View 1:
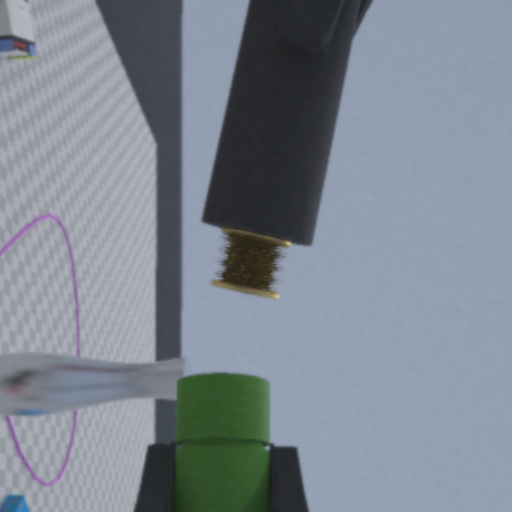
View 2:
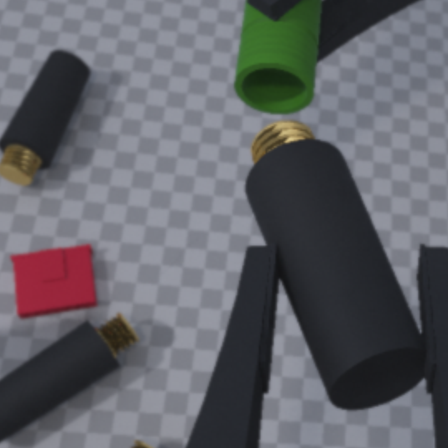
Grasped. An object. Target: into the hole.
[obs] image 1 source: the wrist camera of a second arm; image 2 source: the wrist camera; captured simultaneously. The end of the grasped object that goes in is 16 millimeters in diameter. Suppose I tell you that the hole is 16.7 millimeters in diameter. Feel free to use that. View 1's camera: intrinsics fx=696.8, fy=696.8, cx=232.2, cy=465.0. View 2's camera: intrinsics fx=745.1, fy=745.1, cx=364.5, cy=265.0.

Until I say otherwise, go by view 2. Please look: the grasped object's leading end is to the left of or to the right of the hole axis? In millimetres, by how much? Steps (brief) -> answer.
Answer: Tip at [281, 144], hole at [274, 90]
Gap along the axis ≈ 19.6 mm
Pushed straight in, it lands at [287, 79]
Its miss has a component of 12.3 px to the right
Scale that way ≈ 3.99 px/mm
Offset = 12.3 / 3.99 = 3.1 mm
=> right, 3.1 mm
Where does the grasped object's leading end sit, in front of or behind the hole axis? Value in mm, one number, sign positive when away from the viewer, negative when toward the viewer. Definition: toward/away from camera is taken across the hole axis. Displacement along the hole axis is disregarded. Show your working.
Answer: View 2: tip at [281, 144], hole at [274, 90]
View 1: tip at [244, 292], hole at [223, 383]
Let g be the gap along the axis, d the offset away from view 2's camera, and s the offset to the right in view 2
s ≈ 3.1 mm
In view 2 it looks 12.3 mm out along the axis: 0.78 g + 0.62 d - 0.01 s = 12.3
In view 1 it looks 4.3 mm across the axis (right is positive): -0.99 d - 0.15 s = 4.3
Solving: g = 19.6 mm, d = -4.8 mm
=> -4.8
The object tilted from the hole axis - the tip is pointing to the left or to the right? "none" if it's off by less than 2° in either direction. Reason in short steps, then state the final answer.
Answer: Tip at [281, 144]
50 mm back along its center line: [350, 307]
If it were straight, that would be at [262, 341]
The difference has a component of 81.5 px to the right
At about 4.87 px/mm, that's 81.5 / 4.87 = 16.7 mm
Its back end leans asin(16.7 / 50) = 20° that way, so its tip points to the left
=> left
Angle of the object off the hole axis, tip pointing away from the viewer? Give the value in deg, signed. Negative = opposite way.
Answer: 15
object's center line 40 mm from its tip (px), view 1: [285, 94]
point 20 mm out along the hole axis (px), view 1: [224, 296]
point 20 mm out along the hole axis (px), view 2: [267, 155]
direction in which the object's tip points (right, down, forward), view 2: [-0.34, -0.75, 0.57]
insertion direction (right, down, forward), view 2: [0.03, -0.90, 0.44]
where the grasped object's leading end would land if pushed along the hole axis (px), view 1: [243, 380]
